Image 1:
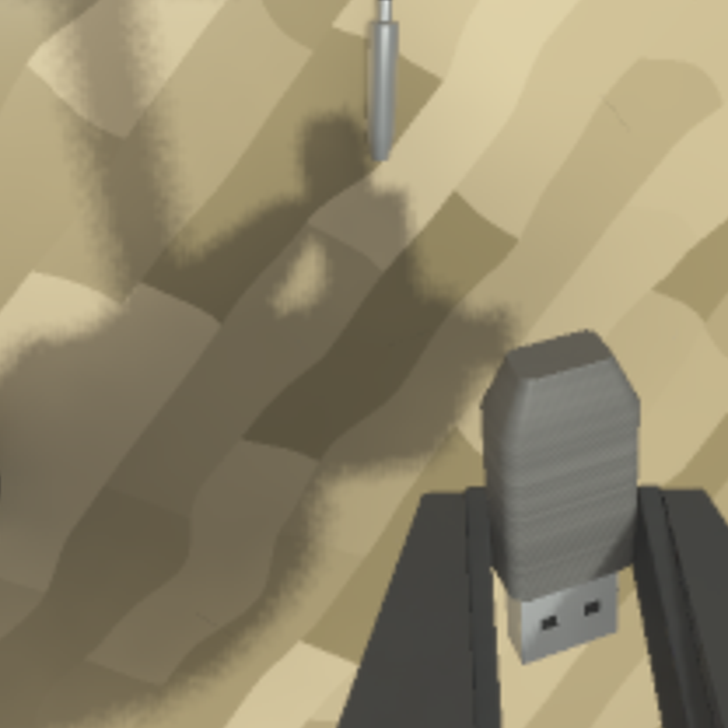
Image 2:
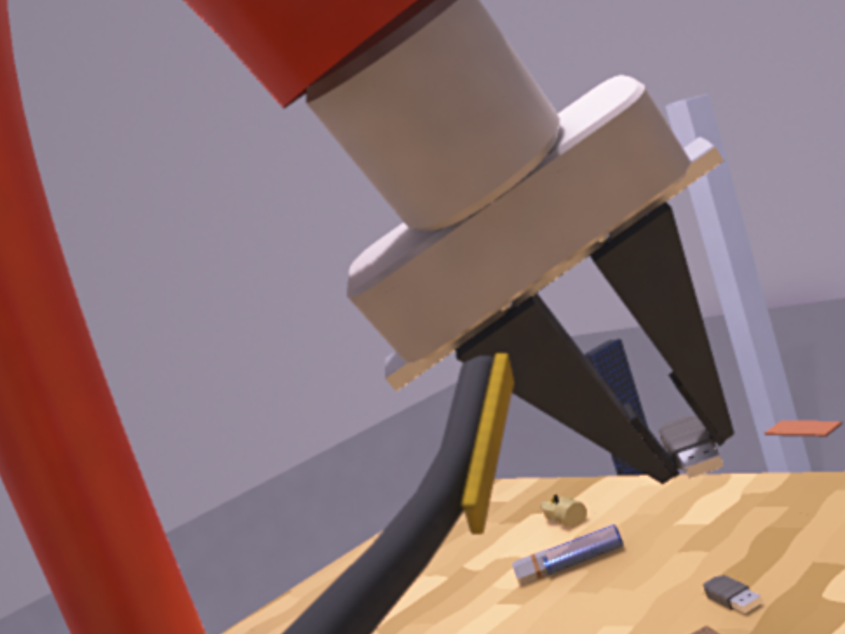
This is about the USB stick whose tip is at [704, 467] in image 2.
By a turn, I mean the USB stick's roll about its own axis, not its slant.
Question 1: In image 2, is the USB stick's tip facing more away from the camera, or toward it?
toward
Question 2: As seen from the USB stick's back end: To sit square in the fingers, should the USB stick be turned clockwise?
yes
